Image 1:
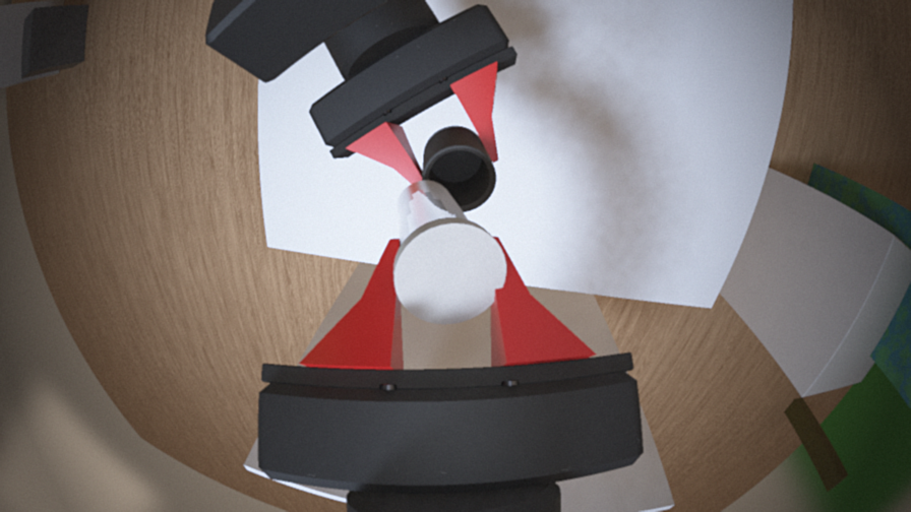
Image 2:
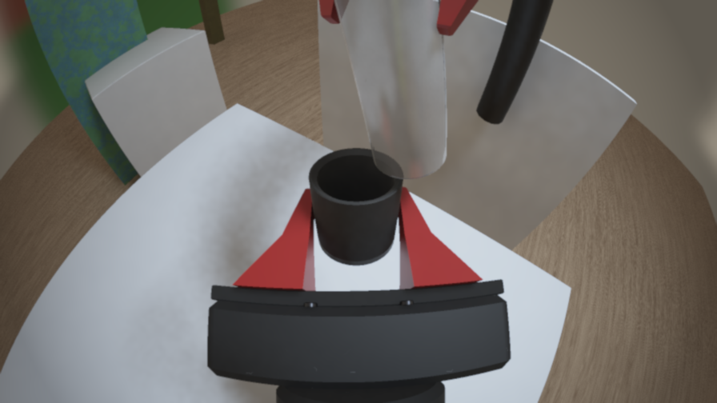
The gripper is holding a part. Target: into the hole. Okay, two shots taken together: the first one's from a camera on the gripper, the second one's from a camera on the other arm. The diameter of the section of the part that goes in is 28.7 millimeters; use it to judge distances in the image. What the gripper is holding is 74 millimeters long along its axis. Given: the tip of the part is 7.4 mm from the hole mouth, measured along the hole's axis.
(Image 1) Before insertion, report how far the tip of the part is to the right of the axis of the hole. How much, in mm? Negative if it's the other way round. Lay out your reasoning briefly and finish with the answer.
Tip at (424, 207), hole at (459, 180)
Gap along the axis ≈ 7.4 mm
Pushed straight in, it lands at (424, 201)
Its miss has a component of 36.4 px to the left
Scale that way ≈ 1.96 px/mm
Offset = 36.4 / 1.96 = 18.6 mm
Answer: -18.6
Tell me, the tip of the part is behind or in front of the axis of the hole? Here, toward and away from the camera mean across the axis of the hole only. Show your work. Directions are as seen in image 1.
Image 1: tip at (424, 207), hole at (459, 180)
Image 2: tip at (409, 154), hole at (356, 171)
Let g be the gap along the axis, d the offset away from image 1's camera, and s the offset to the right in image 1
s ≈ -18.6 mm
In image 1 it looks 9.9 mm out along the axis: 0.42 g + 0.9 d + 0.12 s = 9.9
In image 2 it looks 6.7 mm out along the axis: 0.81 g + 0.53 d + 0.25 s = 6.7
Solving: g = 7.5 mm, d = 10.0 mm
Answer: Behind
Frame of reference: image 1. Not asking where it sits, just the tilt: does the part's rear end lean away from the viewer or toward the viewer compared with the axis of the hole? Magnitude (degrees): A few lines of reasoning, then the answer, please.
Tip at (424, 207)
50 mm back along its center line: (439, 246)
If it were straight, that would be at (423, 272)
The difference has a component of 21.5 px toward the viewer
At about 2.14 px/mm, that's 21.5 / 2.14 = 10.0 mm
Its rear end leans asin(10.0 / 50) = 12° that way, so its tip points away from the viewer
Answer: 12° toward
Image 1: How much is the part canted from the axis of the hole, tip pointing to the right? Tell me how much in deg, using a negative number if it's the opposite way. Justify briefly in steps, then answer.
Tip at (424, 207)
50 mm back along its center line: (439, 246)
If it were straight, that would be at (423, 272)
The difference has a component of 18.7 px to the right
At about 2.7 px/mm, that's 18.7 / 2.7 = 6.9 mm
Its rear end leans asin(6.9 / 50) = 8° that way, so its tip points to the left
Answer: -8
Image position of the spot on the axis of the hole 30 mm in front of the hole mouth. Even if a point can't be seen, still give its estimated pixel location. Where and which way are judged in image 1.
(465, 209)
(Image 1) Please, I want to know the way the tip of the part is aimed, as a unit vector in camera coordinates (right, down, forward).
[-0.19, -0.41, 0.89]
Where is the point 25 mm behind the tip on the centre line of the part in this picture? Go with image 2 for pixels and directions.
(403, 98)
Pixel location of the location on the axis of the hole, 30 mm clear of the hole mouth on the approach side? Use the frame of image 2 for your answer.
(355, 100)
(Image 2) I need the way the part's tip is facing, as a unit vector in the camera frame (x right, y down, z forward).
[0.21, 0.63, 0.75]
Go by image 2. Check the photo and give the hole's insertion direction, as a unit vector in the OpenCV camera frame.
[0.00, 0.74, 0.67]
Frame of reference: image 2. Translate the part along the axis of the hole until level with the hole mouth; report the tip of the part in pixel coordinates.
(407, 170)
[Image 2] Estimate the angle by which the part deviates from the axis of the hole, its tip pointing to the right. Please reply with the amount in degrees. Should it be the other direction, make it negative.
11
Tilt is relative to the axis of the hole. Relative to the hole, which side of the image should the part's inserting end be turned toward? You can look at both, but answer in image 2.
Left
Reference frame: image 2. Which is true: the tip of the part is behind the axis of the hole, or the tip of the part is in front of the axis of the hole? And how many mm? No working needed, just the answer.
3.7 mm behind
